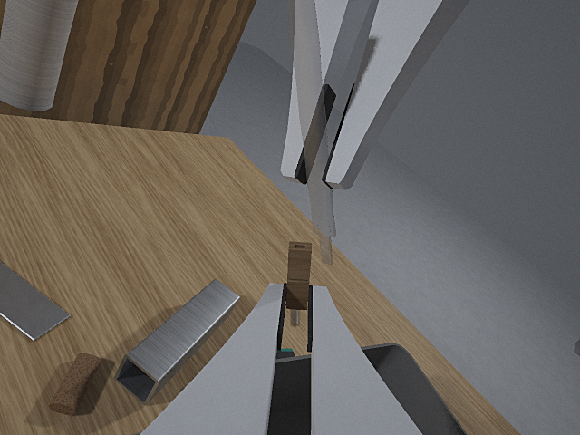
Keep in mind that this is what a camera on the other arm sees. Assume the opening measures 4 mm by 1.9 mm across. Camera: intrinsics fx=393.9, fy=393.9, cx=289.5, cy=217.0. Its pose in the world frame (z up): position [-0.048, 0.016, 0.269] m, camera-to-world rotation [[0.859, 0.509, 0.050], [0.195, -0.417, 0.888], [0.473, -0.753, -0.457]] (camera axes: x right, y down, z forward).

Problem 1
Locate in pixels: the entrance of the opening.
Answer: (300,246)

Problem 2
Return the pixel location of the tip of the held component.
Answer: (327,262)

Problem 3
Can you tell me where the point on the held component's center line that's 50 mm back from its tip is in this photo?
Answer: (309,84)

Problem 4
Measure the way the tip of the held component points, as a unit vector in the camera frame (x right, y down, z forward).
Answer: [0.13, 0.88, 0.46]

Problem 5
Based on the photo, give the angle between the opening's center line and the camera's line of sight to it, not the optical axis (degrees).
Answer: 59 degrees

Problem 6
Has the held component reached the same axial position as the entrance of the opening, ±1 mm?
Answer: Yes

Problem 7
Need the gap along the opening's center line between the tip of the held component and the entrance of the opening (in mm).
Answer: 0.4 mm

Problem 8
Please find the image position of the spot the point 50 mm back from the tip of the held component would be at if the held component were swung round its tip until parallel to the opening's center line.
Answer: (345,82)

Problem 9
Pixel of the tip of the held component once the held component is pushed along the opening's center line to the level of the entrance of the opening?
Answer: (327,263)

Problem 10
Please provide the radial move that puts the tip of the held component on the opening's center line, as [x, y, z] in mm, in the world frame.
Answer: [-8.5, 7.7, -4.0]

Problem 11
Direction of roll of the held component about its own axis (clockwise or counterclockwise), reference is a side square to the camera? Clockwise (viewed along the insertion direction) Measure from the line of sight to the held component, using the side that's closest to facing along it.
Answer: Clockwise

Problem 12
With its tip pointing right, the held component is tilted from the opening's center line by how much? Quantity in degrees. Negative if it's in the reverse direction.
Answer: 10

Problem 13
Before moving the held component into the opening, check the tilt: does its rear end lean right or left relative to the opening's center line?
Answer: Left

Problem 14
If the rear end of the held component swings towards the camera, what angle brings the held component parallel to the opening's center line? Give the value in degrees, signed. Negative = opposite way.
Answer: -1

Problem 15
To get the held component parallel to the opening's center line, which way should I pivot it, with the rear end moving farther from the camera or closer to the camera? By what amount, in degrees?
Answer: Farther, 1 degree

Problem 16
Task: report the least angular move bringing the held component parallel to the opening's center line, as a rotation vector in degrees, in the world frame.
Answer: [-2, 9, -1]

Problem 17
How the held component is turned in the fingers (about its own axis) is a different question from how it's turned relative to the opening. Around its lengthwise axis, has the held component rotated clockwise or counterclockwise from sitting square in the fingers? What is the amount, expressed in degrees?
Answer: Hard to tell from this view: somewhere between 30 degrees clockwise and 9 degrees counterclockwise. I'd look again from closer, or from another side.

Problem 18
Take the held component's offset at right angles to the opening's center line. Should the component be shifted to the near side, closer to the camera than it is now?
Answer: No

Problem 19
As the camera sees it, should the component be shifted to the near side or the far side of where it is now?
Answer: the far side

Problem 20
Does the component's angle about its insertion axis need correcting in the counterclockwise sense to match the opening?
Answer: Yes.

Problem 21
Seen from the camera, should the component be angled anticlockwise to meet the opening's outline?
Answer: Yes

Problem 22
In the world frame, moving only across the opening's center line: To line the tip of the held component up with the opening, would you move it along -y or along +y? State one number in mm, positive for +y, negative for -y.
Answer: 7.7

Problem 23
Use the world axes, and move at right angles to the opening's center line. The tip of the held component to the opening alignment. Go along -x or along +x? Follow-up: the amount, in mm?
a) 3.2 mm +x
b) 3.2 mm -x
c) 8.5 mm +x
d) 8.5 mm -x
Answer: d
